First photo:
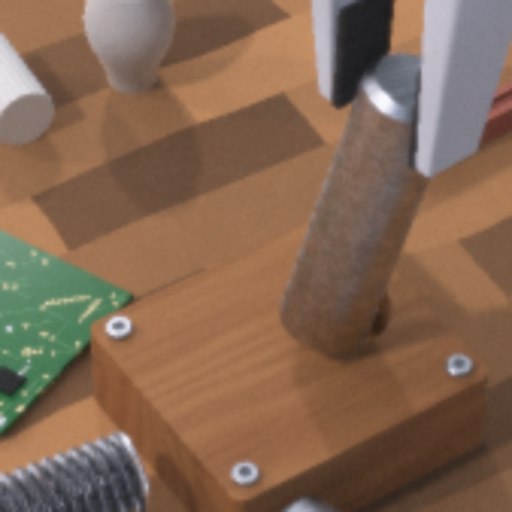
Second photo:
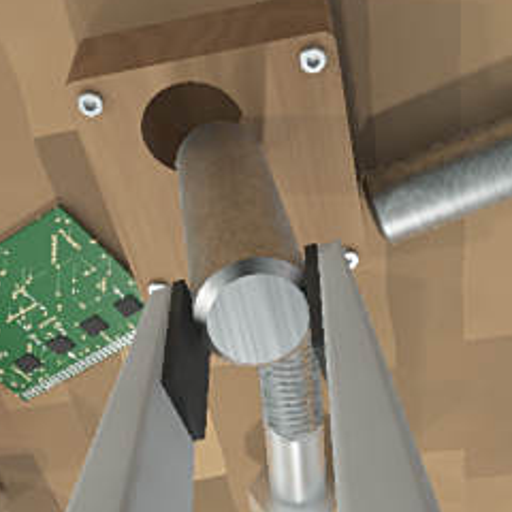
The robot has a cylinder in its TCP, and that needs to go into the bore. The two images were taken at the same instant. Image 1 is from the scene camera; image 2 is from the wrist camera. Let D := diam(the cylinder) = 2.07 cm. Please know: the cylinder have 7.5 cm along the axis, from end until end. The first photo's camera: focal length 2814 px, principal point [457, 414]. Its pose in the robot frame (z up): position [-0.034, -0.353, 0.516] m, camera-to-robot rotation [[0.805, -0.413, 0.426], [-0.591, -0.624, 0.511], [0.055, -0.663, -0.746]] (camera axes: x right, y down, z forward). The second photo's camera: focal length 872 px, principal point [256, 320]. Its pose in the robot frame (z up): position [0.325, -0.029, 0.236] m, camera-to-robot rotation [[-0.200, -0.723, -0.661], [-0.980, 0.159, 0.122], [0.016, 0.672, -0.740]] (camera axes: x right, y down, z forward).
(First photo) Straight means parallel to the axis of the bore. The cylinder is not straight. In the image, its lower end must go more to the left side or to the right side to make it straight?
right
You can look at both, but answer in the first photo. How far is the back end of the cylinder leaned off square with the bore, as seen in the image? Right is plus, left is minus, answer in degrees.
13°
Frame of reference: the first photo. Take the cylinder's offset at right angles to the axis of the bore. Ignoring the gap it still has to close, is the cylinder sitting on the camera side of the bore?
Yes
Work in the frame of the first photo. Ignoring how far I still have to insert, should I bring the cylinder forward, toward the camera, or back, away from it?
I should bring it back.
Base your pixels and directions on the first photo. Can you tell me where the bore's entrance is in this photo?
[338, 308]
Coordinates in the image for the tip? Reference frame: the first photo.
[322, 324]
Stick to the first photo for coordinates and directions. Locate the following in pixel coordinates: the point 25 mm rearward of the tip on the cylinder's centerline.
[351, 248]
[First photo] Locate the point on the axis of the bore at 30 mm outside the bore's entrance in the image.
[341, 212]
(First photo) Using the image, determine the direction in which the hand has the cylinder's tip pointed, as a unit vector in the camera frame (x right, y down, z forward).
[-0.29, 0.63, 0.72]
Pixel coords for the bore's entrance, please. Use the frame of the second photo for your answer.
[193, 129]
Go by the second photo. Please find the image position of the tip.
[219, 161]
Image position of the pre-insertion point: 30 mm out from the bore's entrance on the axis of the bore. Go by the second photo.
[188, 203]
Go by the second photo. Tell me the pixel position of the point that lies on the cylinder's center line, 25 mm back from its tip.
[229, 201]
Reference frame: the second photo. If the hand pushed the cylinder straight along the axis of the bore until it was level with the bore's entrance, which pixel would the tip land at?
[220, 154]
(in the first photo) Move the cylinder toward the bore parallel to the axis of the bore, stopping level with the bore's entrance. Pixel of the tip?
[321, 334]
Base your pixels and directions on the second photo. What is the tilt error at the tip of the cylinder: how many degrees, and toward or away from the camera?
13° away from the camera
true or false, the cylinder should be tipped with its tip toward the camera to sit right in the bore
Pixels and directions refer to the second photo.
true
